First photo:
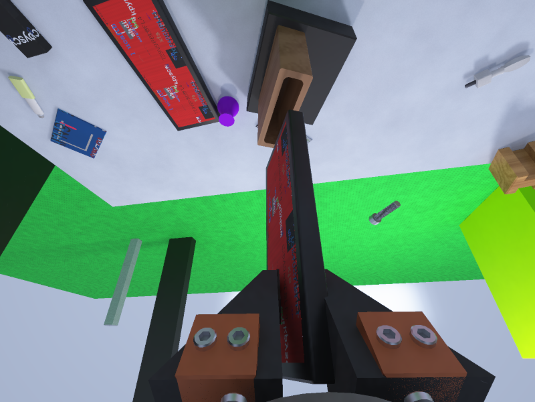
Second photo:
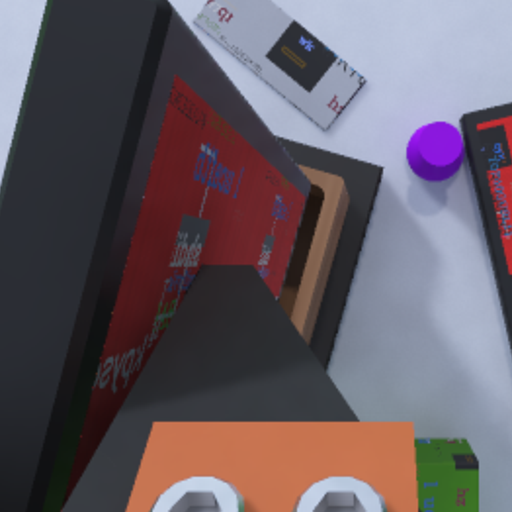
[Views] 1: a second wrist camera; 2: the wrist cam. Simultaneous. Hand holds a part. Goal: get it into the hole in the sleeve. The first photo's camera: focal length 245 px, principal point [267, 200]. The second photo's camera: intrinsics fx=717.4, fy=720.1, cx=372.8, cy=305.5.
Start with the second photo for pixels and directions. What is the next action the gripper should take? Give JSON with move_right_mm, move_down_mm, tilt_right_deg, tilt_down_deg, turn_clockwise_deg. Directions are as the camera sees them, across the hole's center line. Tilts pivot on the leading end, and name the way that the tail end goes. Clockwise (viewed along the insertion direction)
{"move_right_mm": -0.4, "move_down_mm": 0.1, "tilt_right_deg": 0, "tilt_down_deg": 0, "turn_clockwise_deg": 0}
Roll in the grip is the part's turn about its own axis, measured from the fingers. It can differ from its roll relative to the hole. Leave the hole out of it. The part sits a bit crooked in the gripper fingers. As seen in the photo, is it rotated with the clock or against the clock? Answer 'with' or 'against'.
with
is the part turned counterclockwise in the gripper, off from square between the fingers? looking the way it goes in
no
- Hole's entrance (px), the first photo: [281, 115]
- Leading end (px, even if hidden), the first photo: [282, 143]
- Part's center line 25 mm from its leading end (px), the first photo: [284, 174]
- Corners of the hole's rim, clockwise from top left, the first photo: [284, 75], [304, 81], [278, 145], [263, 142]
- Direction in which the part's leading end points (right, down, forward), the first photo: [-0.01, -0.84, 0.55]
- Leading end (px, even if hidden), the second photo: [266, 278]
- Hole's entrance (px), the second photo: [278, 277]
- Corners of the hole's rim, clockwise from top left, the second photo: [282, 175], [327, 188], [274, 377], [230, 365]
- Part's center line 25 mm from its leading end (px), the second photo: [248, 281]
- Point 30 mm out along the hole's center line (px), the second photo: [262, 279]
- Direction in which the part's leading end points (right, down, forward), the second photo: [0.00, -0.06, 1.00]
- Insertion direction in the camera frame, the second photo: [0.00, -0.06, 1.00]
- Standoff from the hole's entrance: 26.8 mm
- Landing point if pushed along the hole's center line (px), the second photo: [280, 276]
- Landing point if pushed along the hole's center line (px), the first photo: [280, 115]
